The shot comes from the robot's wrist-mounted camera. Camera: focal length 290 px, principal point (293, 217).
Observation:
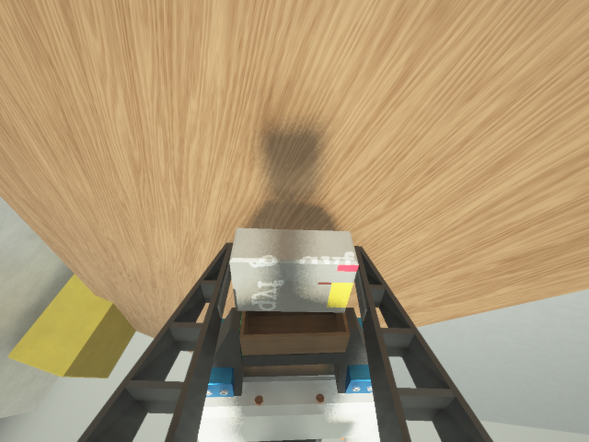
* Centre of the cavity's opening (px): (294, 315)
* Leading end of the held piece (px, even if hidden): (290, 295)
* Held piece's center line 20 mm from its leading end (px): (292, 265)
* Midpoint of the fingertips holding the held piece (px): (293, 250)
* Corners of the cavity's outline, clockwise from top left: (246, 299), (339, 297), (346, 331), (243, 334)
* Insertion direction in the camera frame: [-0.03, 0.77, 0.63]
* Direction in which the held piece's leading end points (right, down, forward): [-0.05, 0.77, 0.64]
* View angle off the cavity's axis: 32 degrees
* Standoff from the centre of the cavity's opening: 14.4 mm
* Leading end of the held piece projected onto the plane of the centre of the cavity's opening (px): (289, 313)
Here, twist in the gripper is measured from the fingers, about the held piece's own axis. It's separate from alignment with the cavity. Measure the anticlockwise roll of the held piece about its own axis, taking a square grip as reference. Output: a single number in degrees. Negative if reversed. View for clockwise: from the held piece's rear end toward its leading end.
2
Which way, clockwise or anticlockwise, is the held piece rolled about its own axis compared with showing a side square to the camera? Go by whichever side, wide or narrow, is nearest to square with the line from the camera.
Anticlockwise
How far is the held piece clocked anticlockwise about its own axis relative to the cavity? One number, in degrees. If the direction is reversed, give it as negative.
-2
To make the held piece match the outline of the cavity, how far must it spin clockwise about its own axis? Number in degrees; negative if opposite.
-2
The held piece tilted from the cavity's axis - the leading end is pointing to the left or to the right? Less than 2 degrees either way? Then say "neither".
neither
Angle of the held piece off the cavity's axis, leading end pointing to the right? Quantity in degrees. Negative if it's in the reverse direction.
-1
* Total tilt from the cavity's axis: 1 degree
